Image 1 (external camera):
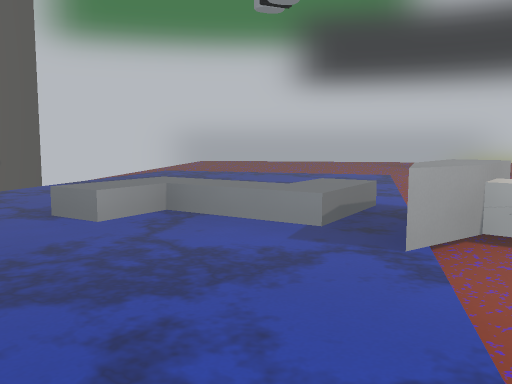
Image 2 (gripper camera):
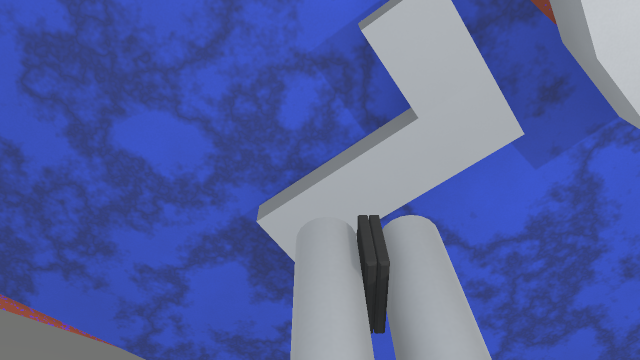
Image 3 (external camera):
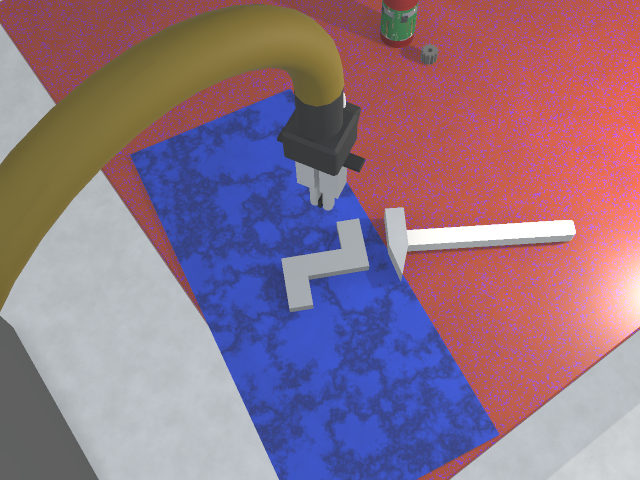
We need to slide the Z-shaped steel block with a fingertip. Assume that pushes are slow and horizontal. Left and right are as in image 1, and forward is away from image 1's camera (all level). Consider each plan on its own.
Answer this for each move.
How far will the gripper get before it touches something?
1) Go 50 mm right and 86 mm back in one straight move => All the way
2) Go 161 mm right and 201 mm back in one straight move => All the way
